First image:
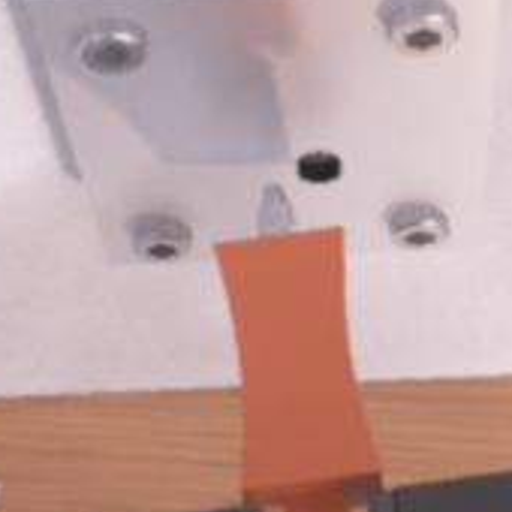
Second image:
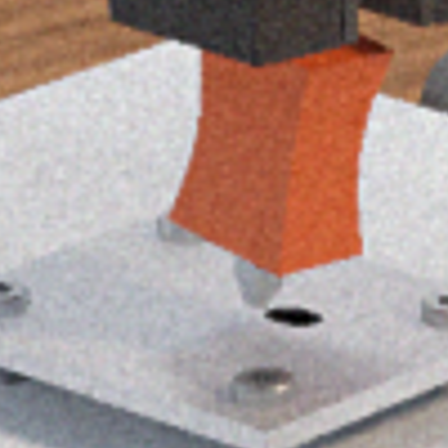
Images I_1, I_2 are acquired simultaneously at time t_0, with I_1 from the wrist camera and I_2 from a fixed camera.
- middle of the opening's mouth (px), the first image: [319, 167]
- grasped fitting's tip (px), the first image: [272, 188]
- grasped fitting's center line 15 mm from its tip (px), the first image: [297, 372]
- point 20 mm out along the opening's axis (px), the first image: [330, 403]
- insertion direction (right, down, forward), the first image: [-0.01, -0.79, 0.62]
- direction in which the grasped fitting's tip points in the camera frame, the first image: [-0.12, -0.86, 0.50]
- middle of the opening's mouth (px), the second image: [294, 316]
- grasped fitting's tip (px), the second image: [255, 304]
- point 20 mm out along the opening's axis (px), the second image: [285, 88]
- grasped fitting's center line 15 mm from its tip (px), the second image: [279, 137]
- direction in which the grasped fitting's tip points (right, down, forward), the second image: [-0.20, 0.87, 0.44]
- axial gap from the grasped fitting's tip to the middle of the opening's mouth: 2 mm
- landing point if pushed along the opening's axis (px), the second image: [256, 327]
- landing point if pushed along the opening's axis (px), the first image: [271, 166]
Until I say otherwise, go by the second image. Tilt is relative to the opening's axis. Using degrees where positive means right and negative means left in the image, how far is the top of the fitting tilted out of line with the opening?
10°
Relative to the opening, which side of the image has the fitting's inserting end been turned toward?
Left
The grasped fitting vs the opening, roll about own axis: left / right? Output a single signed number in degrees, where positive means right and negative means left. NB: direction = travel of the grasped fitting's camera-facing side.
0
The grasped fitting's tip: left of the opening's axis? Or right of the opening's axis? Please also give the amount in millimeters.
3 mm left
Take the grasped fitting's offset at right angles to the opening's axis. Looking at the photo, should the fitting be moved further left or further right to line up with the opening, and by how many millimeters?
Further right, 3 mm
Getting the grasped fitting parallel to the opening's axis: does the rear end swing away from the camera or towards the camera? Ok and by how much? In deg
2° away
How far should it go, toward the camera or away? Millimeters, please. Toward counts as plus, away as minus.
-2 mm
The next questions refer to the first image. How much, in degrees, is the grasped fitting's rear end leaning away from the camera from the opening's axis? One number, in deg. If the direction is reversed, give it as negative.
8
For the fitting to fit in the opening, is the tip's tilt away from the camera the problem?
No
